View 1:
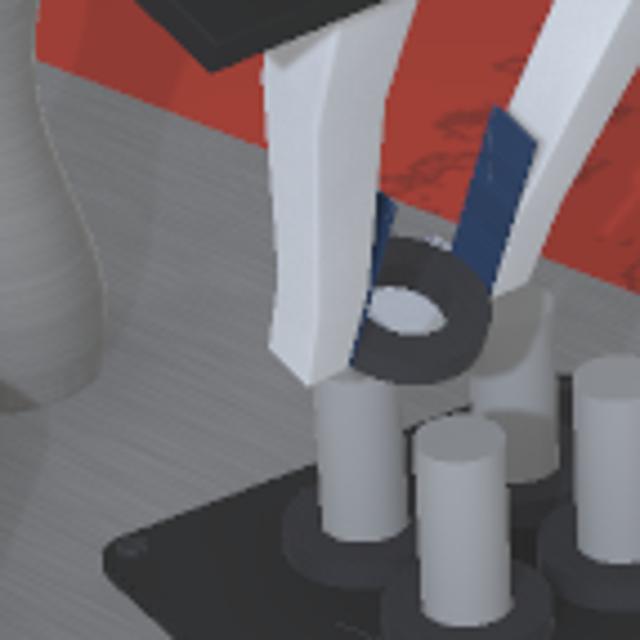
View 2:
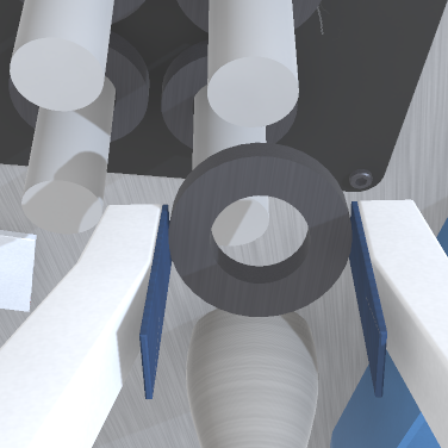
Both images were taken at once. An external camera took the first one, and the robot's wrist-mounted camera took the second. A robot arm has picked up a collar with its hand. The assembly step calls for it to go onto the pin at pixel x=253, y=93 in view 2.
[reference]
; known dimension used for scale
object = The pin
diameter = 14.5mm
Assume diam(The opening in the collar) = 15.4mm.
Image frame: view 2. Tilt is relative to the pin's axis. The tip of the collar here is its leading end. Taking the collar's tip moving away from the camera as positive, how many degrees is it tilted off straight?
21°
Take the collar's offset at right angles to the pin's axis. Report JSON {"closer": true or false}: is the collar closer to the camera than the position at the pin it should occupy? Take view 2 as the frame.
{"closer": false}
